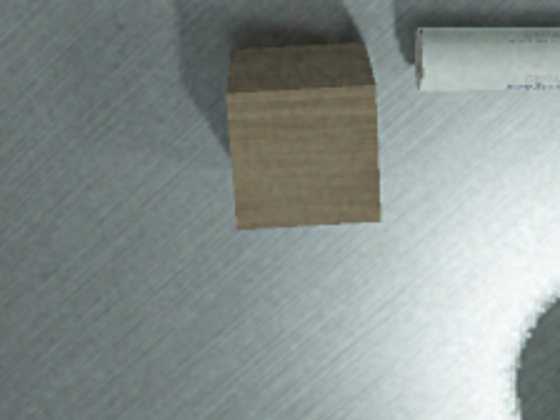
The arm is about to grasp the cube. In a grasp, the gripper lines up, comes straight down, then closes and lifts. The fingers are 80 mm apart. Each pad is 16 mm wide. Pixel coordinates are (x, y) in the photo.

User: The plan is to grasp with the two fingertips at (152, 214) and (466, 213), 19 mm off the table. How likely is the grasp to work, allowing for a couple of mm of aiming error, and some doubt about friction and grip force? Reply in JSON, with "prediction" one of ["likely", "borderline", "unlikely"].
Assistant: {"prediction": "likely"}
